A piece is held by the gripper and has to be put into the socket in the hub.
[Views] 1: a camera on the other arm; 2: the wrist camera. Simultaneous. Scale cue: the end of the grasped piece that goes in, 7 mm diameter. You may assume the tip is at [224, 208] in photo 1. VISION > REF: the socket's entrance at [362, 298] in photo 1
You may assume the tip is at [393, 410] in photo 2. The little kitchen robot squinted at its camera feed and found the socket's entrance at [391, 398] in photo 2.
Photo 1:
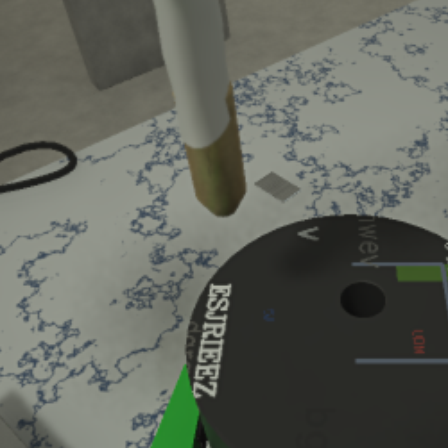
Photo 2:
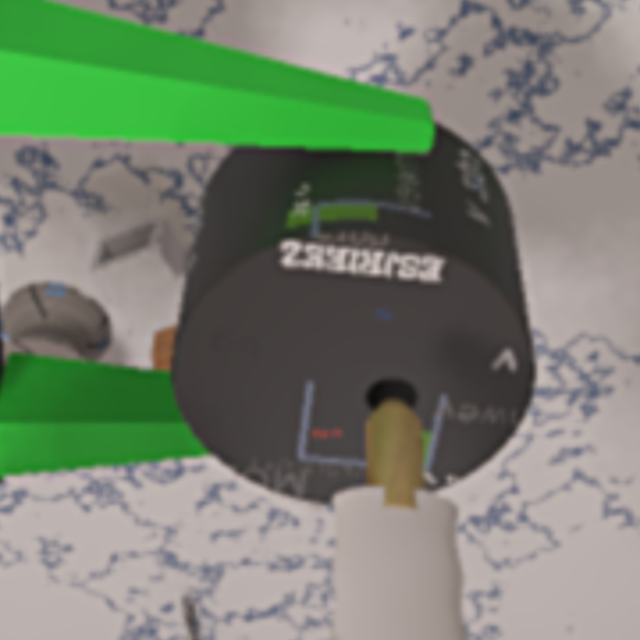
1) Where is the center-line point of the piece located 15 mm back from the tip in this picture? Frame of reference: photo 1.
[208, 119]
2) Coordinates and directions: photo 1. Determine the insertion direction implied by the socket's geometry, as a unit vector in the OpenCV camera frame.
[0.00, 0.69, 0.72]
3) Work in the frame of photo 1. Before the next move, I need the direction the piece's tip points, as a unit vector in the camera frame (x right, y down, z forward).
[0.01, 0.70, 0.72]
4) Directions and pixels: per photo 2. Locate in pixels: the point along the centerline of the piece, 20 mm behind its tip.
[396, 529]
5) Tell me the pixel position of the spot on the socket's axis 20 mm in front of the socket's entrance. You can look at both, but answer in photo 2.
[394, 494]
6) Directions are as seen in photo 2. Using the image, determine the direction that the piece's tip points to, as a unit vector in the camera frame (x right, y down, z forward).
[-0.01, -0.68, 0.73]
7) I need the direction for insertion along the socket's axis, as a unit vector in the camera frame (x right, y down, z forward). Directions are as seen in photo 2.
[0.00, -0.68, 0.73]
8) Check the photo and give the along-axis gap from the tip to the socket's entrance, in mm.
24.6
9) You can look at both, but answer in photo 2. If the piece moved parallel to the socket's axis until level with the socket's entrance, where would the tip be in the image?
[389, 290]
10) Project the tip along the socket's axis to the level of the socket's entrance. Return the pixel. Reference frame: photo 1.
[242, 314]
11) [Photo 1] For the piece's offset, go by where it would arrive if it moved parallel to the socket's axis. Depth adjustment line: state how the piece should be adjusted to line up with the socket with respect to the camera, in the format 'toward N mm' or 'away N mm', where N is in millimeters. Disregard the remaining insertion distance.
away 1.7 mm
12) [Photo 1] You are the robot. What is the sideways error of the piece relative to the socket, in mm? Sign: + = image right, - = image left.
-20.6 mm
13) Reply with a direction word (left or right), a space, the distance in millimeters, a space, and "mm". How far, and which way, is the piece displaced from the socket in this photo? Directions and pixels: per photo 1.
left 20.6 mm
